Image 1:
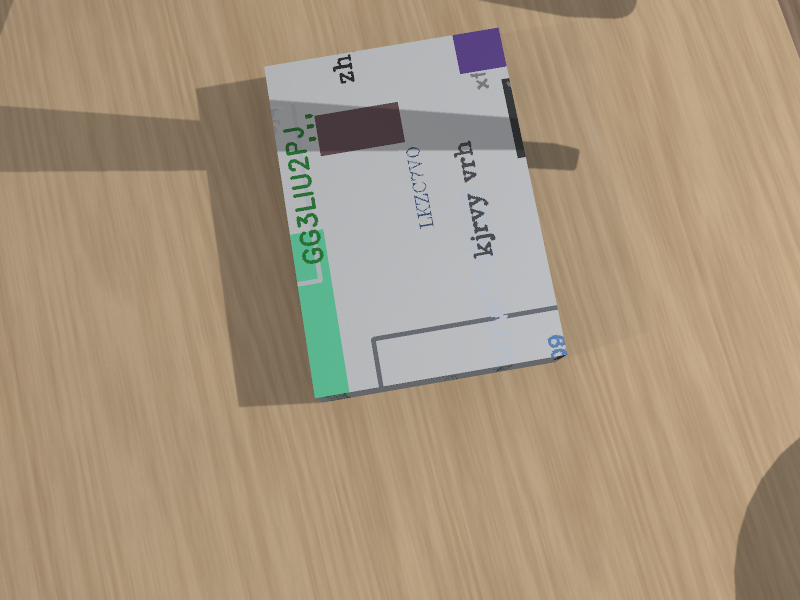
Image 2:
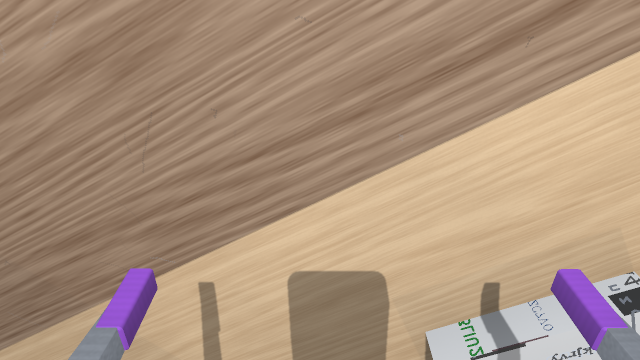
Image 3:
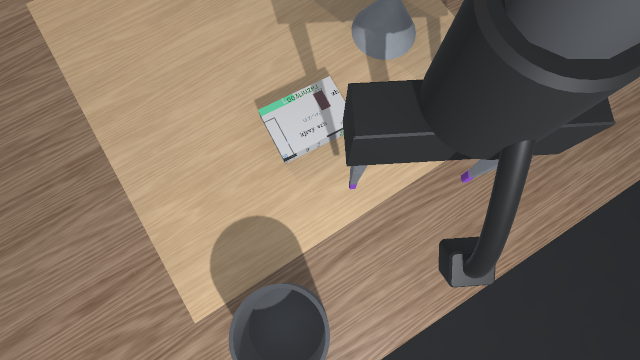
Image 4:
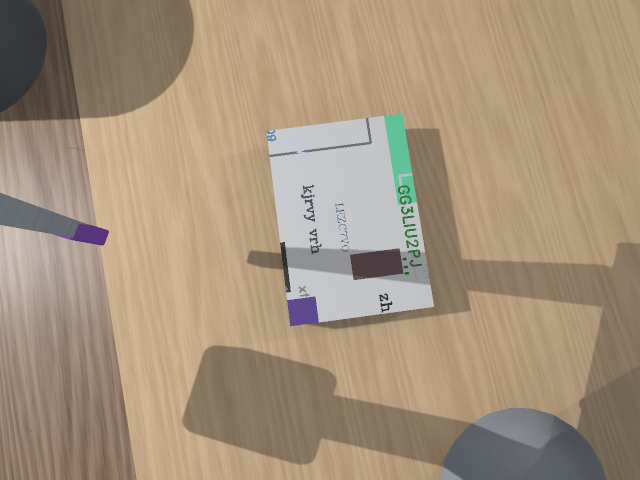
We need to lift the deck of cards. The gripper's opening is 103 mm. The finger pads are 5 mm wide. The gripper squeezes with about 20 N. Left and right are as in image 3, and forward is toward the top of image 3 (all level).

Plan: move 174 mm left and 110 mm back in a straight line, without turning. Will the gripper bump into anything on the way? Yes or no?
Yes
